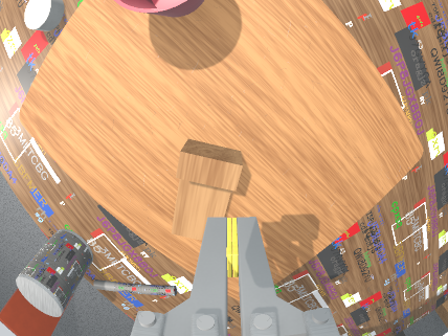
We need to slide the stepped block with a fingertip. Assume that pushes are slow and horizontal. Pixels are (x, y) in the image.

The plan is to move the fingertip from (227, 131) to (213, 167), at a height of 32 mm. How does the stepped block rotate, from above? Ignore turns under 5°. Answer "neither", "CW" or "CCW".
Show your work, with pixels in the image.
In the image, it goes mostly down.
The center of mass is at (205, 184). Projected to the push's height, it's at (204, 191).
The push's line passes through the center of mass.
Pushing down, through the center of mass, slides it with almost no turn.
Answer: neither
